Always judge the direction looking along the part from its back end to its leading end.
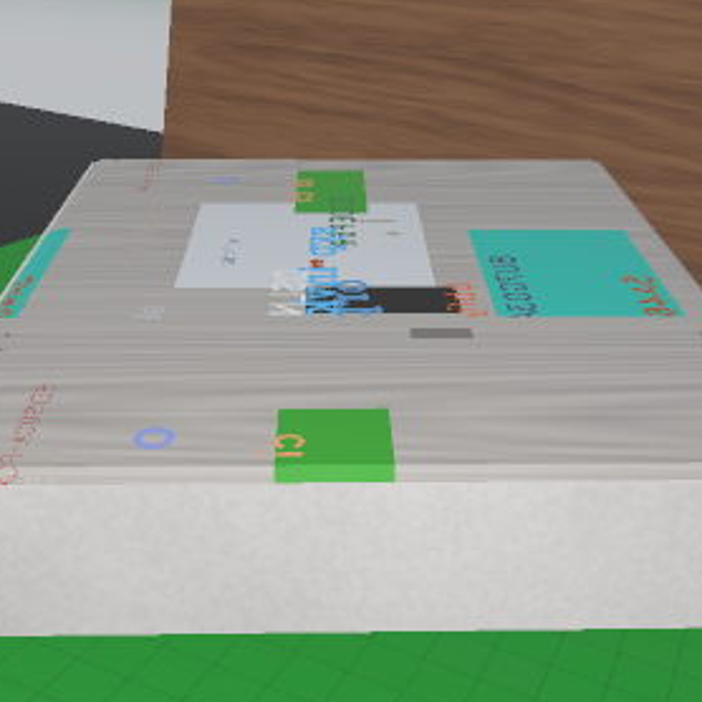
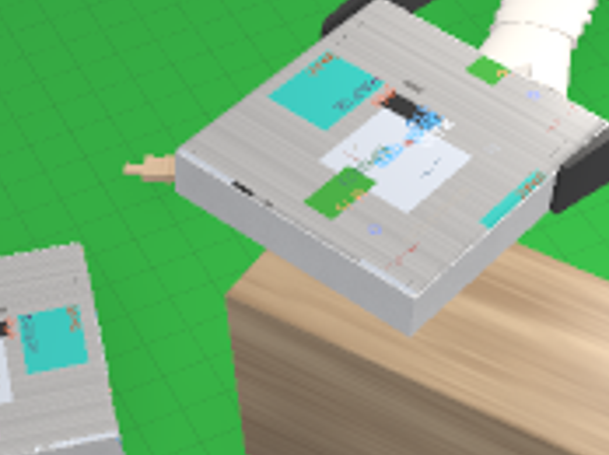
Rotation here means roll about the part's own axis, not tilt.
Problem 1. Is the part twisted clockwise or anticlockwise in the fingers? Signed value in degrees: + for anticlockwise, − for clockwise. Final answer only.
-0.8

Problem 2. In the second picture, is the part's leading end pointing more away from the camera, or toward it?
Toward

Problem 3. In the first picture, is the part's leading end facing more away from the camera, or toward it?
Away
